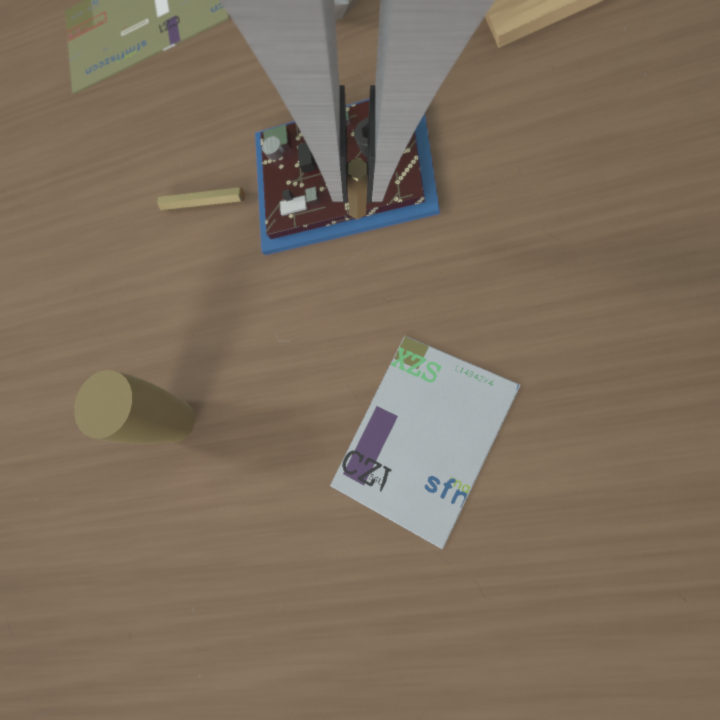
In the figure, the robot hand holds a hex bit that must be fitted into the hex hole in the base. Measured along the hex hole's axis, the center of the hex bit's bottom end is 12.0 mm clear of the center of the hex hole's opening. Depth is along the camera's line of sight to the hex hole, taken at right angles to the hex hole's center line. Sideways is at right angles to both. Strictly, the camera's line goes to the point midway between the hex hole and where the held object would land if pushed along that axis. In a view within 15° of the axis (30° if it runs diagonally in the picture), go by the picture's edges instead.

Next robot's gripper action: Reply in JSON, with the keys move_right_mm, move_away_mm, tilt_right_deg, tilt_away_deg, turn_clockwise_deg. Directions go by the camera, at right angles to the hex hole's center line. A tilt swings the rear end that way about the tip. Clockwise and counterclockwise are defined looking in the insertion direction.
{"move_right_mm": 15.5, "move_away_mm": 34.5, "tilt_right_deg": -10, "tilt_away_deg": 20, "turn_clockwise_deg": -8}
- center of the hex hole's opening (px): (369, 130)
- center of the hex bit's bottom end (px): (357, 210)
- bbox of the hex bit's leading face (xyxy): [349, 201, 365, 219]
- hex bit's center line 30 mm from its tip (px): (357, 179)
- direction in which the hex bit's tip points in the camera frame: [0.00, 0.00, 1.00]
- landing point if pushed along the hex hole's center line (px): (367, 227)
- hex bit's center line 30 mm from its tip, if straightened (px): (325, 156)
